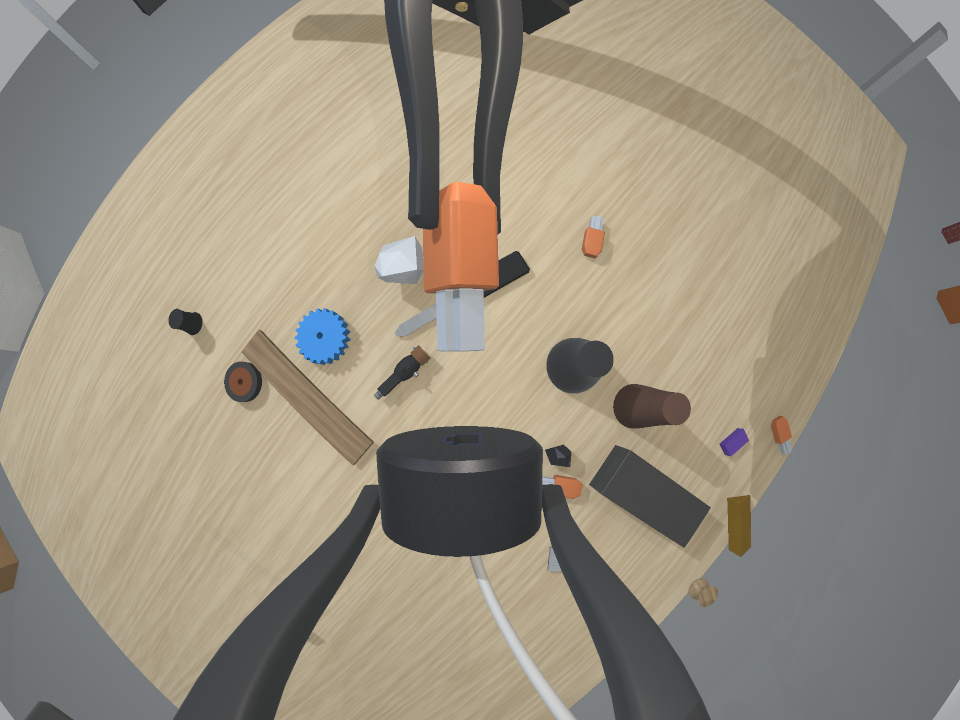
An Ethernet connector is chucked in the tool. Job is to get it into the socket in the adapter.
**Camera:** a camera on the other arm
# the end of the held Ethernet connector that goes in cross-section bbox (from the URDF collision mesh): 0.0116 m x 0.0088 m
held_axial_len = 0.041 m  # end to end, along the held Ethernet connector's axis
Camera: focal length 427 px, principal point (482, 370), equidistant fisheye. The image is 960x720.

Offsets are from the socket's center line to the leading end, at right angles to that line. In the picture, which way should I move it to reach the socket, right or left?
right

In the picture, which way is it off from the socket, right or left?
left

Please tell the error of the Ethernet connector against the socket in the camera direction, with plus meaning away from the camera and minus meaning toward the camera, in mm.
-13.5 mm

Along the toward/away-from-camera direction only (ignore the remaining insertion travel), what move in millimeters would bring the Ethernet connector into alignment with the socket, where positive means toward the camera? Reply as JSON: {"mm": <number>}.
{"mm": -13.5}
